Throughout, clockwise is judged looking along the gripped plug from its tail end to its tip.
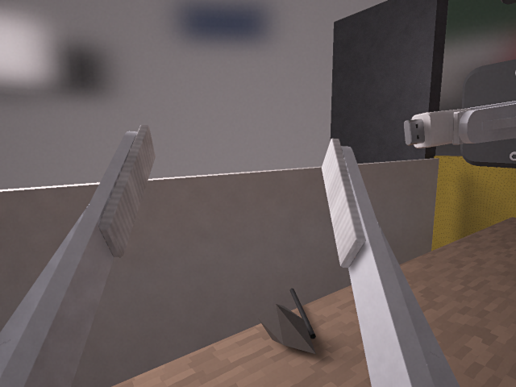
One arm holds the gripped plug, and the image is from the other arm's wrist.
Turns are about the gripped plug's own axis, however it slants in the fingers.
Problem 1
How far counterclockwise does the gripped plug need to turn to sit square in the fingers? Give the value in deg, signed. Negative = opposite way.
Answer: 6
